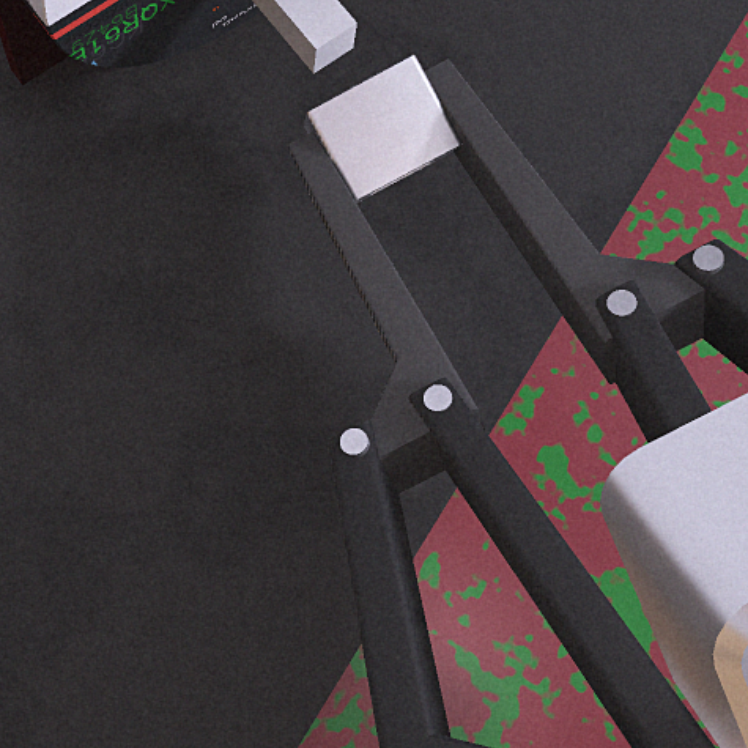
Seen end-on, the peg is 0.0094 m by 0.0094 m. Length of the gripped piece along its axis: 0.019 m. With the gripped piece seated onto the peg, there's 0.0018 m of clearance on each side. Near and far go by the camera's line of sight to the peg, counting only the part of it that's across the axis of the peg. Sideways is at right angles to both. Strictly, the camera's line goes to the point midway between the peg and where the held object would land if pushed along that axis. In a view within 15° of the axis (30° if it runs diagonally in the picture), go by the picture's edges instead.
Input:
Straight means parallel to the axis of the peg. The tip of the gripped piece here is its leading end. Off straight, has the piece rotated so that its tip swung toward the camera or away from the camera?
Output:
Toward the camera
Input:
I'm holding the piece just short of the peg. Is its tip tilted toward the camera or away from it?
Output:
Toward the camera.
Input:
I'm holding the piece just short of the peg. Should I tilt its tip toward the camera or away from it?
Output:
Away from the camera.
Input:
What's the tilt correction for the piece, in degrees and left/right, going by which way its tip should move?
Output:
12° left
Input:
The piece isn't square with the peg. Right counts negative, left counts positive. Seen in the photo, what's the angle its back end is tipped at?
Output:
12°
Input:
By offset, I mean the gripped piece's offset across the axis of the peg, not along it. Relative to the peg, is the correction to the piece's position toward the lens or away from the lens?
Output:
Toward the lens
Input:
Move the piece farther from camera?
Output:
No
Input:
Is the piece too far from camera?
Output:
Yes
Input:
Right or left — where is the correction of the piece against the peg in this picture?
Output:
Right
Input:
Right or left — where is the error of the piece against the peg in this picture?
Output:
Left
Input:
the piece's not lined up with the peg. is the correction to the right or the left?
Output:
to the right
